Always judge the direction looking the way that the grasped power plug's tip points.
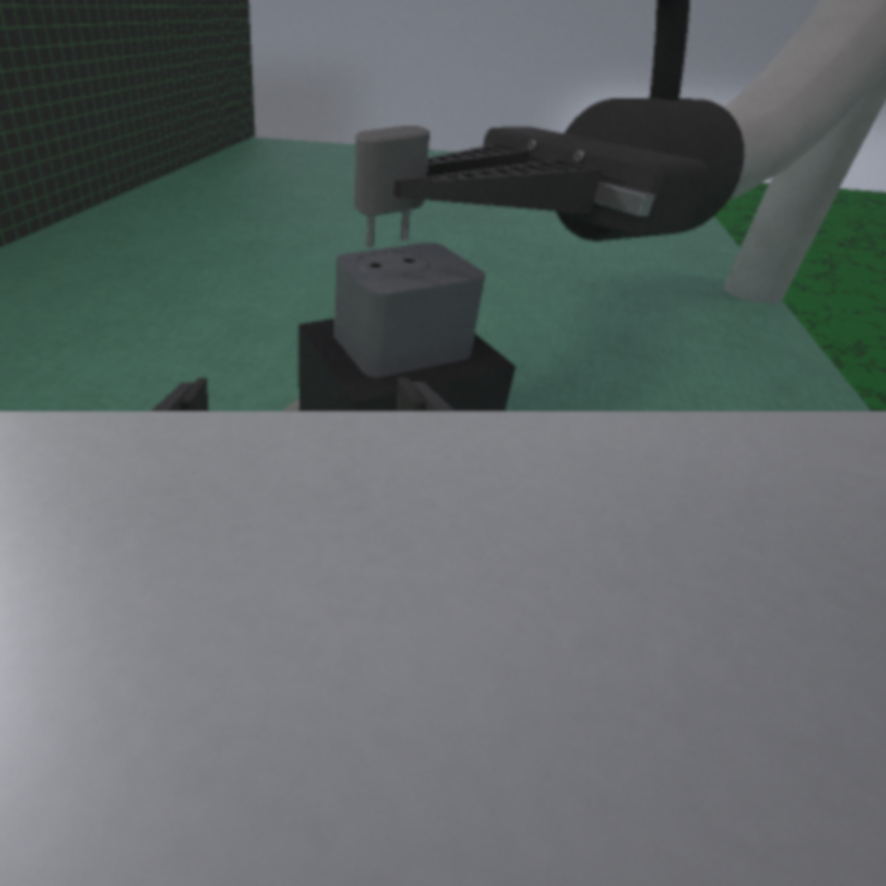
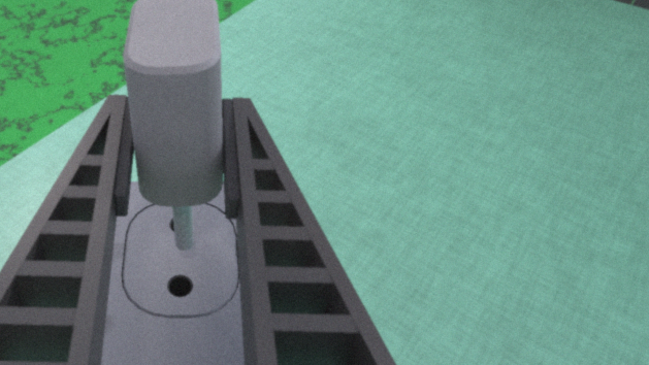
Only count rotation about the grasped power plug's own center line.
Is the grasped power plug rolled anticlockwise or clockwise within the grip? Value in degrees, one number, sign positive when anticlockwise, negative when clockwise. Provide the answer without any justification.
0
